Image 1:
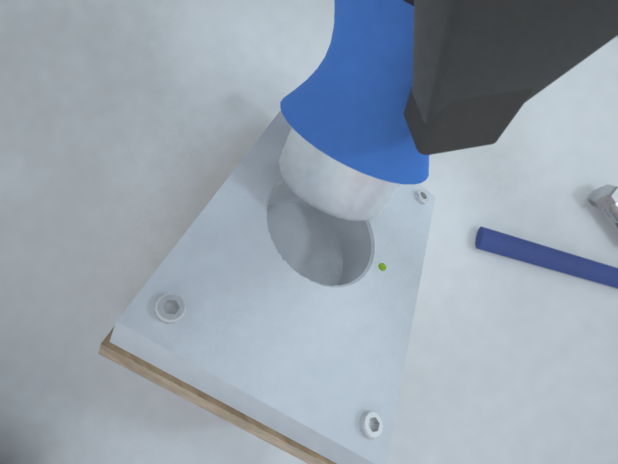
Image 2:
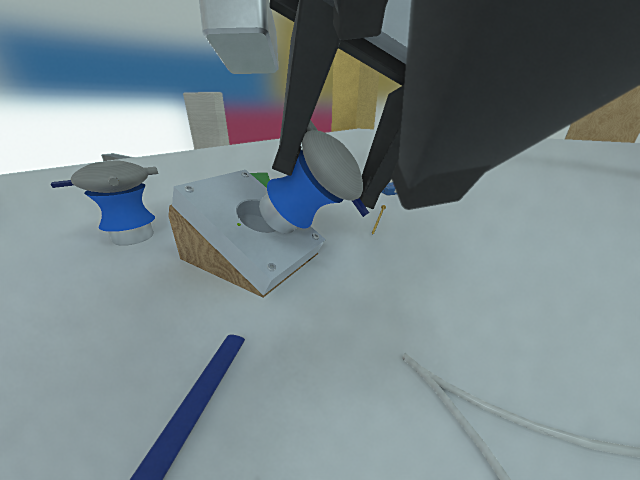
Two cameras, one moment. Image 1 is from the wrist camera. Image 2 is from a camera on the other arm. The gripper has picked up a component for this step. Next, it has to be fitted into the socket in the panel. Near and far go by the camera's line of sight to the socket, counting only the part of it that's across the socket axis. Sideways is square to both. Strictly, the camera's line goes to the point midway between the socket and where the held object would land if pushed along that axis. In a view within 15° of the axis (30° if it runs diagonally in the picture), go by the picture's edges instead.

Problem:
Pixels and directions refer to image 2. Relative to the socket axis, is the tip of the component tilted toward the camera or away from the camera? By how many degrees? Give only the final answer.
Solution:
toward, 3 degrees
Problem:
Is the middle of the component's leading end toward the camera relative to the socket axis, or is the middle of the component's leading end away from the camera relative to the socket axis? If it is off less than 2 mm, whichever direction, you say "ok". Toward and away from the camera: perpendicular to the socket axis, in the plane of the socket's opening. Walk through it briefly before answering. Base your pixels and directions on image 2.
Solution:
Image 2: tip at (276, 215), socket at (260, 215)
Image 1: tip at (331, 184), socket at (324, 226)
Let g be the gap along the axis, d the offset away from image 2's camera, and s the offset to the right in image 2
s ≈ 8.9 mm
In image 2 it looks 3.1 mm out along the axis: 0.77 g + 0.64 d - 0.02 s = 3.1
In image 1 it looks 7.8 mm out along the axis: 0.68 g - 0.54 d + 0.49 s = 7.8
Solving: g = 4.7 mm, d = -0.5 mm
Answer: ok
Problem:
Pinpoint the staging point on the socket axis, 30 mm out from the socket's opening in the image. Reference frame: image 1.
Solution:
(413, 148)
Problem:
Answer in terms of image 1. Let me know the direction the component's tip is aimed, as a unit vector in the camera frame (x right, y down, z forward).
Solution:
[-0.39, 0.73, 0.57]
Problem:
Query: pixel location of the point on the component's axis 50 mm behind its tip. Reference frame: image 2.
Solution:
(338, 161)
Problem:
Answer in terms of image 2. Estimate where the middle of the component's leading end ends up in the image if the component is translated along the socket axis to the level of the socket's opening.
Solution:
(274, 221)
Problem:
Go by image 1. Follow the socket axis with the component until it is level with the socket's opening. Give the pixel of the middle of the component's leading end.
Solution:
(321, 194)
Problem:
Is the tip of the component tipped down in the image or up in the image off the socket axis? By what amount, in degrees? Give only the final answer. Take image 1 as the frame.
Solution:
down, 16 degrees
